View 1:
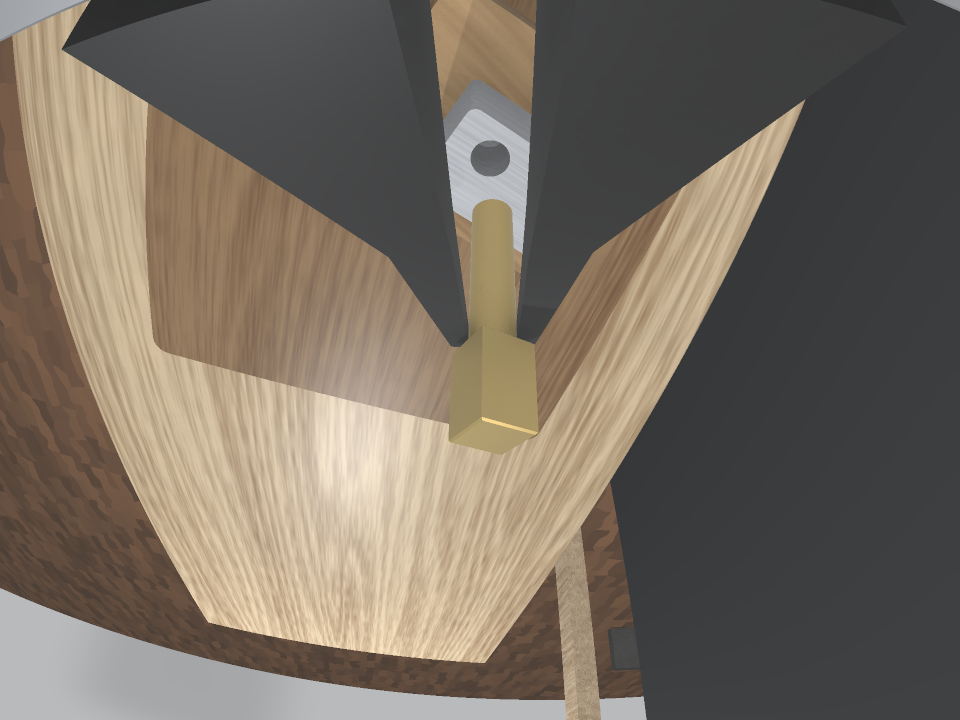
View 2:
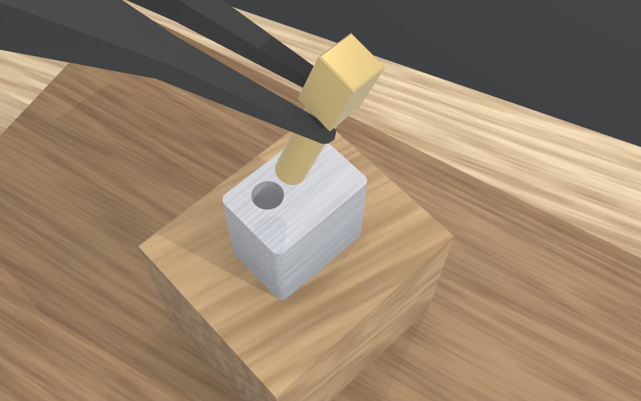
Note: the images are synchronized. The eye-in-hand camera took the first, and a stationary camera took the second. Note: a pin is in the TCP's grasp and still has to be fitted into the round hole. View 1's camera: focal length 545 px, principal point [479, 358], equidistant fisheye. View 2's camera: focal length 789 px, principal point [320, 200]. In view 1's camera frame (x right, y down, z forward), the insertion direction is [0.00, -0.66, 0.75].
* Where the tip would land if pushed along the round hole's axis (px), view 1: [491, 185]
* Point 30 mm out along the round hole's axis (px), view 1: [491, 195]
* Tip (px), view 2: [290, 170]
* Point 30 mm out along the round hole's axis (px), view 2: [263, 154]
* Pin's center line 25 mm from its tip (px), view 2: [309, 138]
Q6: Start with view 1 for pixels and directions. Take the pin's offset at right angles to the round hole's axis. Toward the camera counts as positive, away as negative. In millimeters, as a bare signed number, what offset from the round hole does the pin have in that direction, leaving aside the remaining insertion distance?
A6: -10
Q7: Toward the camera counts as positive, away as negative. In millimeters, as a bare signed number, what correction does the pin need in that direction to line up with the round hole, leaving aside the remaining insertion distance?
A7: 10
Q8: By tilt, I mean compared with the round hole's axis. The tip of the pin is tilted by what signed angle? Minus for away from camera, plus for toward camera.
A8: +16°
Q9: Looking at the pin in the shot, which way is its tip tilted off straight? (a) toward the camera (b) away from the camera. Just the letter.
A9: a
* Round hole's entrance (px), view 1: [490, 158]
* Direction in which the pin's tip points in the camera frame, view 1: [0.01, -0.84, 0.54]
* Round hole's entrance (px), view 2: [267, 195]
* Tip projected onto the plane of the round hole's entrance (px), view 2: [292, 199]
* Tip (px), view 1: [492, 214]
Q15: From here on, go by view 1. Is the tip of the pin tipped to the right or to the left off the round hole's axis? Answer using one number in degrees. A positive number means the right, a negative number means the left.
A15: 1
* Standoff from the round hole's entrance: 22 mm
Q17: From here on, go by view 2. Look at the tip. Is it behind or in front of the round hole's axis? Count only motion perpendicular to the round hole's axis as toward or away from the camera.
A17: In front
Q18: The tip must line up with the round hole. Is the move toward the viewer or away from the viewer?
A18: Away
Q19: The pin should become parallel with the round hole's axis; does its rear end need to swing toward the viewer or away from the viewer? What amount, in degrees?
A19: Away, 5°
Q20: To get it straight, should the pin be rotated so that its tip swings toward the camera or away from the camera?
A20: Toward the camera
